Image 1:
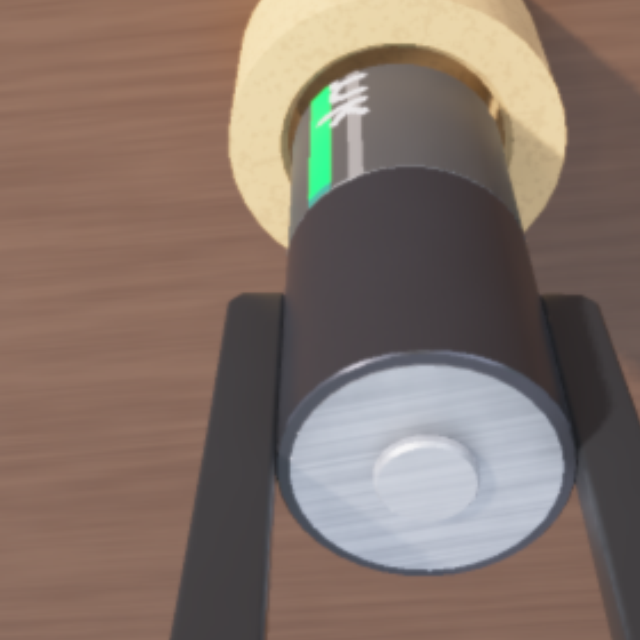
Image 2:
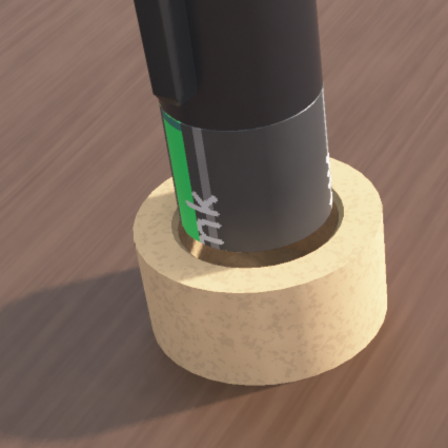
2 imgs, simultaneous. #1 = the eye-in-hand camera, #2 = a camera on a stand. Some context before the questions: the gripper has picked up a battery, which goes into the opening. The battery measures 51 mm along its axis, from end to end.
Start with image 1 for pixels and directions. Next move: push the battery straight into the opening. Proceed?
Yes. It's lined up and straight, so slide it straight in.
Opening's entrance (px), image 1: [396, 146]
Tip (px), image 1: [396, 153]
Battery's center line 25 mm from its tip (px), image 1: [408, 283]
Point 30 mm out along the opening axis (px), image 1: [411, 304]
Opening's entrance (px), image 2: [257, 216]
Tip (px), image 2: [256, 208]
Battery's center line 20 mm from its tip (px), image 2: [242, 102]
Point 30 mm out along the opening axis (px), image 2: [236, 53]
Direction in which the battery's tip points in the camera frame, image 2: [0.06, 0.74, 0.67]
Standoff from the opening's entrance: 1 mm
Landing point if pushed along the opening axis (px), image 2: [257, 215]
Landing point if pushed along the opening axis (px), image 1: [396, 147]

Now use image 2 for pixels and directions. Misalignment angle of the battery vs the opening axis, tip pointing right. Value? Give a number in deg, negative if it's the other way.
0

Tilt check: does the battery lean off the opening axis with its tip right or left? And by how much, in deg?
0°
